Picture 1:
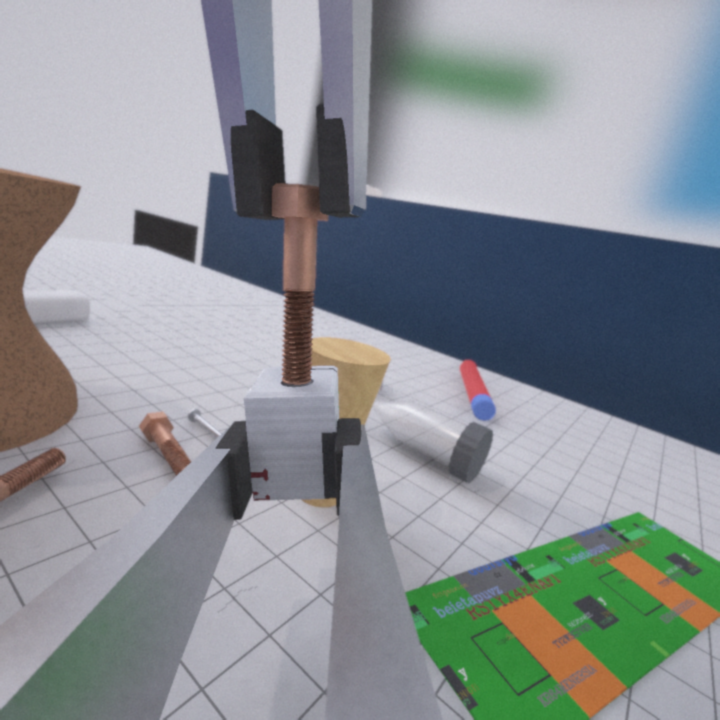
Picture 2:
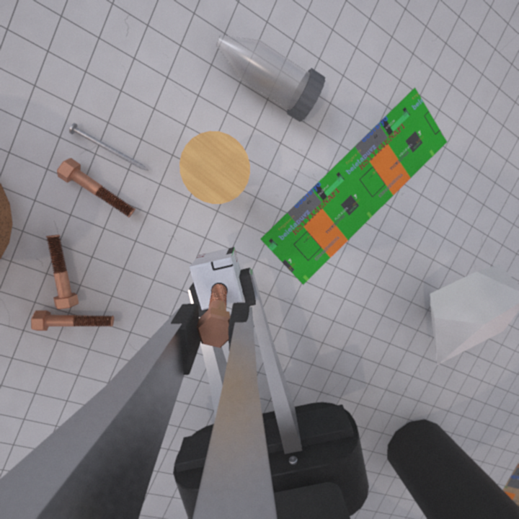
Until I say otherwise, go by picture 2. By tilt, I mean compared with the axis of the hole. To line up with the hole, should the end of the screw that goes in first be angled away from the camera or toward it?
toward

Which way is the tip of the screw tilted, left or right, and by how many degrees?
Left, 4 degrees

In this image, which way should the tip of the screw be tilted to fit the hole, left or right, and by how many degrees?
Right, 4 degrees

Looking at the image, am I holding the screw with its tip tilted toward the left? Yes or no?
Yes
